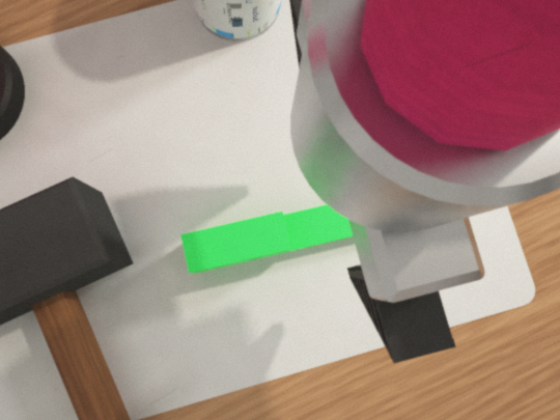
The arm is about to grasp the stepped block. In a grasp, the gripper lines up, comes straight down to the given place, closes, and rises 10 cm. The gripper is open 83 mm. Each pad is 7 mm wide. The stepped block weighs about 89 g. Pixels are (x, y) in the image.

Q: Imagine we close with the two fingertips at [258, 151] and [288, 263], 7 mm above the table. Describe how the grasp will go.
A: It's held firmly, and lifts cleanly.
